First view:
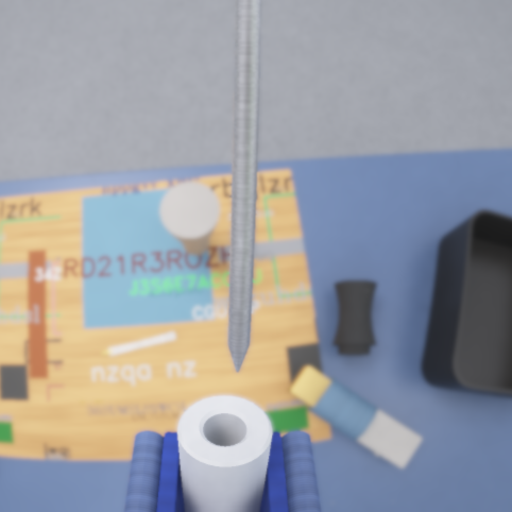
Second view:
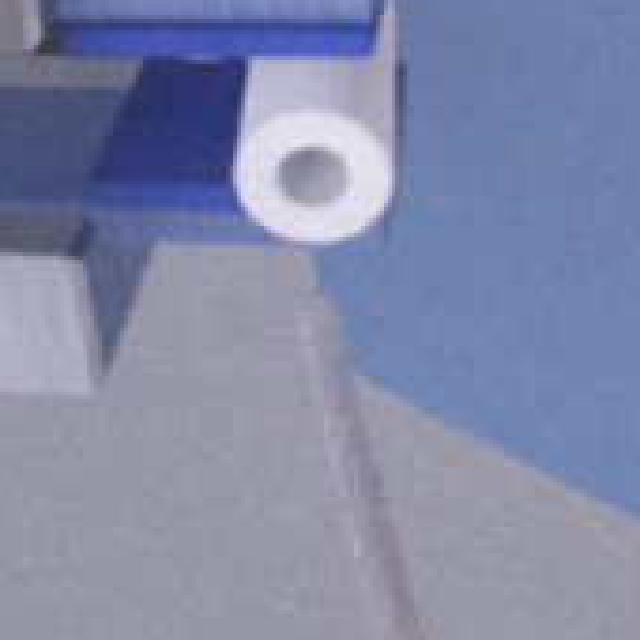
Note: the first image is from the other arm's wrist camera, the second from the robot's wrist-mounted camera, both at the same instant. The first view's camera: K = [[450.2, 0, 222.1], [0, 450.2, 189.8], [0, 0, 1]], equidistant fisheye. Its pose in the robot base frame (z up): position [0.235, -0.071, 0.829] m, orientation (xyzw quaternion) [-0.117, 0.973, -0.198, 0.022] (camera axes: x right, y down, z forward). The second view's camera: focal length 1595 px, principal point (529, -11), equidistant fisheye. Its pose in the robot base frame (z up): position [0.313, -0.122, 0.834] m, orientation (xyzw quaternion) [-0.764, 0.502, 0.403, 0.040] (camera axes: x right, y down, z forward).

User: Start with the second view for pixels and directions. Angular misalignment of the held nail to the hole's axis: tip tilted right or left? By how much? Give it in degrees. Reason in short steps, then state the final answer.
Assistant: Tip at (309, 276)
30 mm back along its center line: (390, 604)
If it were straight, that would be at (291, 612)
The difference has a component of 98.5 px right
At about 18.57 px/mm, that's 98.5 / 18.57 = 5.3 mm
Its back end leans asin(5.3 / 30) = 10° that way, so its tip points left
=> Left, 10 deg
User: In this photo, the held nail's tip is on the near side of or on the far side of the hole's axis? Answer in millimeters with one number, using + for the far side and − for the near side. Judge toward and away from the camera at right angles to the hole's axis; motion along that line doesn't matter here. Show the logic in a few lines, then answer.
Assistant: The second view: tip at (309, 276), hole at (313, 181)
The first view: tip at (237, 371), hole at (225, 427)
Let g be the gap along the axis, d the offset away from the second view's camera, and s the offset to the right in the second view
s ≈ 0.1 mm
In the second view it looks 6.6 mm out along the axis: 0.56 g + 0.83 d = 6.6
In the first view it looks 1.2 mm across the axis (right is positive): 0.99 d + 0.1 s = 1.2
Solving: g = 10.0 mm, d = 1.2 mm
=> +1.2
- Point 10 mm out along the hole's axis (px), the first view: (226, 371)
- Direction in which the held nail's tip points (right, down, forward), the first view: [-0.02, 0.98, 0.20]
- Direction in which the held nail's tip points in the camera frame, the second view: [-0.25, -0.45, 0.86]
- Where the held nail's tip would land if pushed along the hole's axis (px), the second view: (314, 194)
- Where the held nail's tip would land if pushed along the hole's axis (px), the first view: (234, 427)
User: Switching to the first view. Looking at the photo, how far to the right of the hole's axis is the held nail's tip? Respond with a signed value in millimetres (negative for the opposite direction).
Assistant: +1.2
